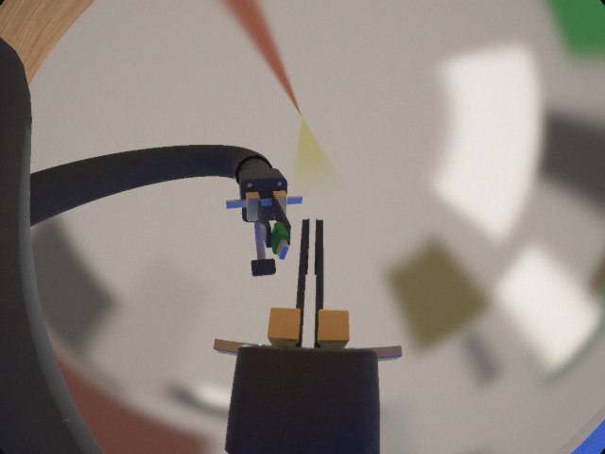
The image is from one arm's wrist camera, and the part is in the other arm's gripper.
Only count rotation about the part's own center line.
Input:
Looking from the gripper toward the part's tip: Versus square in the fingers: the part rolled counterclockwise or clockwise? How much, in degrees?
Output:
Counterclockwise, 19°
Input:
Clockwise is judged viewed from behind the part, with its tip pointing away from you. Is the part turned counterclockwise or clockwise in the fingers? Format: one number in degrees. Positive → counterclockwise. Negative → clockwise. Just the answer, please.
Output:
19
